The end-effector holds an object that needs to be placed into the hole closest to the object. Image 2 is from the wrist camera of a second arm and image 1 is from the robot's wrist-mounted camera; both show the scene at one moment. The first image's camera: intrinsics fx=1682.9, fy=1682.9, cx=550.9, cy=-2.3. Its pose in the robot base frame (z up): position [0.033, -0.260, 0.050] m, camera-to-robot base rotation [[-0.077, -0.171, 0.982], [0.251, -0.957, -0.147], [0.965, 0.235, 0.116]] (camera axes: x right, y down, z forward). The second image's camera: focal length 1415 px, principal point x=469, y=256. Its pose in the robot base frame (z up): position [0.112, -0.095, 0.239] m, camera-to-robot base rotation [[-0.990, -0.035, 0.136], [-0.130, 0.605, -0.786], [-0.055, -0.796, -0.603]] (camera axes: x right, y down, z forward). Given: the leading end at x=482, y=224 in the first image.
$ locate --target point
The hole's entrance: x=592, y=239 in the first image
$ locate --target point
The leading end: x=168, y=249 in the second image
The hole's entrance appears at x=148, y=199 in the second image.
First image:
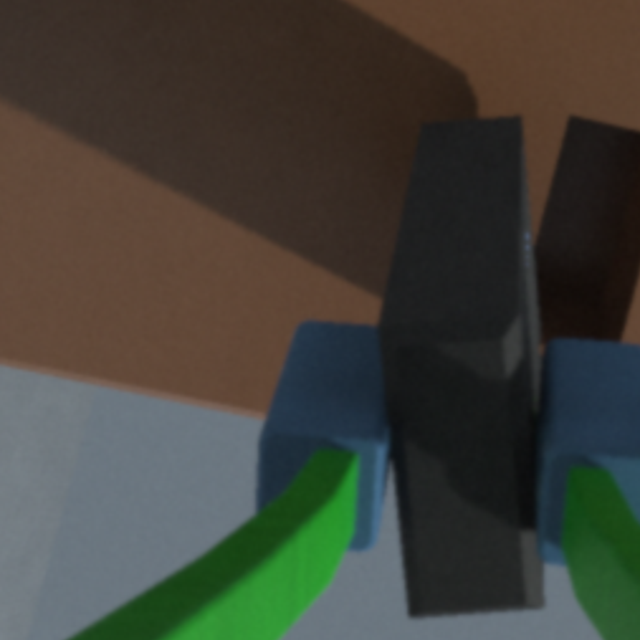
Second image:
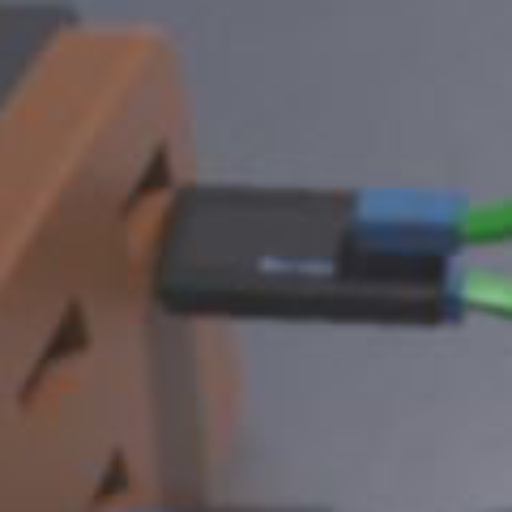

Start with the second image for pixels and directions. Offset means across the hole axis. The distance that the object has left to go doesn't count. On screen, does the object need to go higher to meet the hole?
Yes
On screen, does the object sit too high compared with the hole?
No
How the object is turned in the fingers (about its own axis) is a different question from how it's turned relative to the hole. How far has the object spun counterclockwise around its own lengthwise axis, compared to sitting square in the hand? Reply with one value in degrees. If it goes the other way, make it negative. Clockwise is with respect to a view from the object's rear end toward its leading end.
9
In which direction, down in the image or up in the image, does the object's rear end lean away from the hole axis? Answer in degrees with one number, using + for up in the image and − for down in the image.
0
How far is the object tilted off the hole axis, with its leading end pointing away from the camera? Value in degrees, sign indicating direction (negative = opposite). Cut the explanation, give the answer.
-4
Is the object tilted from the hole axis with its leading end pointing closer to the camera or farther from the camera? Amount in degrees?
Closer, 4°
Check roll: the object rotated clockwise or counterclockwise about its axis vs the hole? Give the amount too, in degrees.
Counterclockwise, 19°
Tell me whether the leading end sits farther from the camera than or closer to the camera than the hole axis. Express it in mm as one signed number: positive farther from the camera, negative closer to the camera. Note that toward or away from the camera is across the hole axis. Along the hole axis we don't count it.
8.1
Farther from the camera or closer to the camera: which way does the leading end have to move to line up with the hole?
Closer
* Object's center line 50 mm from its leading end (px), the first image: x=465, y=436
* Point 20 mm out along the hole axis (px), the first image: x=613, y=301
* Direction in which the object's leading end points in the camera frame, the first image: [-0.01, -0.21, 0.98]
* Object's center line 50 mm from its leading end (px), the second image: x=413, y=259
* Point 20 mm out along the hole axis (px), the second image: x=246, y=202
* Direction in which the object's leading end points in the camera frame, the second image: [-1.00, -0.04, 0.06]
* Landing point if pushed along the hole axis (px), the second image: x=161, y=248
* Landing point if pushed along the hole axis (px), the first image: x=481, y=220
